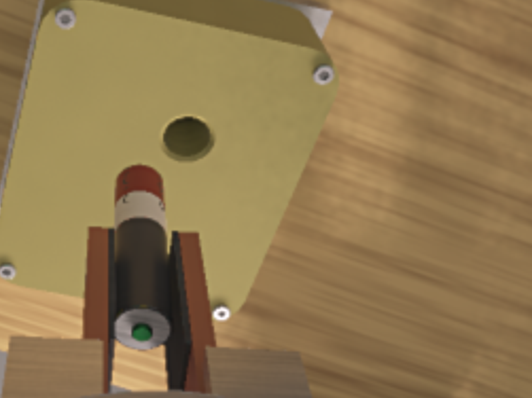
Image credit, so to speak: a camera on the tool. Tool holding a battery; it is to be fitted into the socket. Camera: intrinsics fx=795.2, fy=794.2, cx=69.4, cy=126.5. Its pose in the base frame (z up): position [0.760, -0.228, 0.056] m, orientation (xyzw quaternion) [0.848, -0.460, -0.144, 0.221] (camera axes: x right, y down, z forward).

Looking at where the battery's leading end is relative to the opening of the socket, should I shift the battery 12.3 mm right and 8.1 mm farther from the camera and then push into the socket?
Yes. It's already straight, so go ahead.

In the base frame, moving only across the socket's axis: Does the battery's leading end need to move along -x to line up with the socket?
no

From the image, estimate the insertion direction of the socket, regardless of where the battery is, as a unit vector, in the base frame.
[0.00, 0.00, -1.00]

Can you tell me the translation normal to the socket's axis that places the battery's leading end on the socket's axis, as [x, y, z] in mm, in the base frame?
[2.0, -14.6, 0.0]

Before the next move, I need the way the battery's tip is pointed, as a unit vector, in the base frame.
[0.01, -0.02, -1.00]
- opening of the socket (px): (187, 139)
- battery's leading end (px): (139, 183)
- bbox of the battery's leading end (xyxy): [116, 164, 162, 202]
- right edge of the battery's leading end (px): (162, 181)
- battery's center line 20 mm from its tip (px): (140, 241)
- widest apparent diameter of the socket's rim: 48 px
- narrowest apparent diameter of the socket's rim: 40 px
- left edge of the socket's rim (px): (163, 141)
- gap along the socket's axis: 29.3 mm
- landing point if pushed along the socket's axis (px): (135, 117)
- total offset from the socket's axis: 14.7 mm
